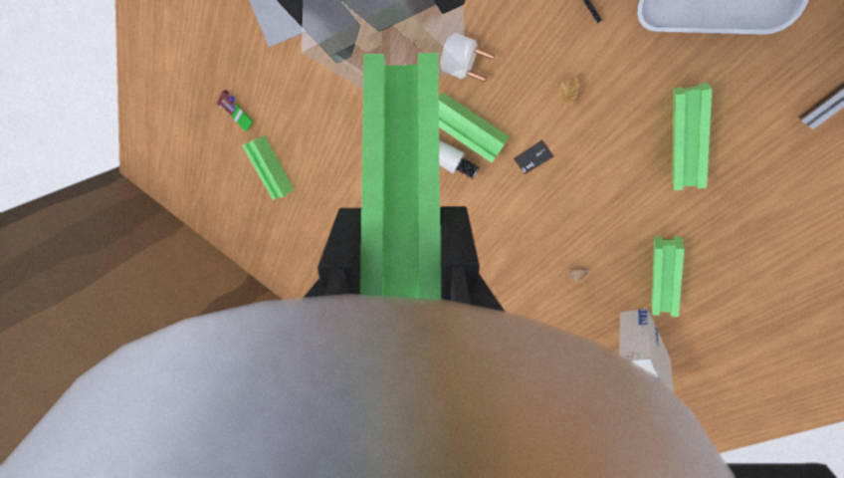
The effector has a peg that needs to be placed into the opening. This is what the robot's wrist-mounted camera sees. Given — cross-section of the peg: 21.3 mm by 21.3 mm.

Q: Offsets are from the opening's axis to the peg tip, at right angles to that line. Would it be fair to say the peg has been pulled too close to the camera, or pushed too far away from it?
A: pulled

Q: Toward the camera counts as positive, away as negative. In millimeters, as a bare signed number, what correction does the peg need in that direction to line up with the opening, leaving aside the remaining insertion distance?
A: -9.3

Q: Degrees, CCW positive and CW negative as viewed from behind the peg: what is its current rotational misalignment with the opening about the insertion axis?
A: -34°

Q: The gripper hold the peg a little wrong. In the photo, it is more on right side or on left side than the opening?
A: Right side

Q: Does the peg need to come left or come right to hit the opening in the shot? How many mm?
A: Left, 5.3 mm

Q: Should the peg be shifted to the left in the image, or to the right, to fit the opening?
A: It should be shifted to the left.
